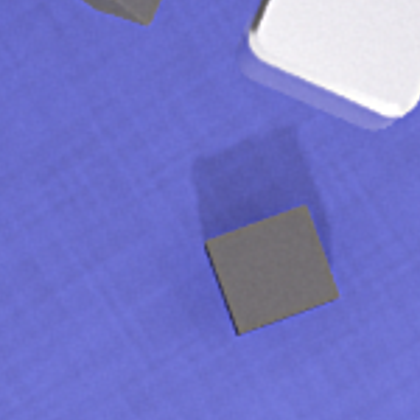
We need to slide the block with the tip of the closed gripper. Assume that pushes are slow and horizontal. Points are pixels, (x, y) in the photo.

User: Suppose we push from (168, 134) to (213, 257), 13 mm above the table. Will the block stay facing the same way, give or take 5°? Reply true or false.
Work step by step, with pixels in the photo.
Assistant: In the photo, it goes mostly down.
The center of mass is at (270, 271).
The push's line passes left of the center of mass.
Pushing down, left of the center of mass, turns it counterclockwise.
Answer: false
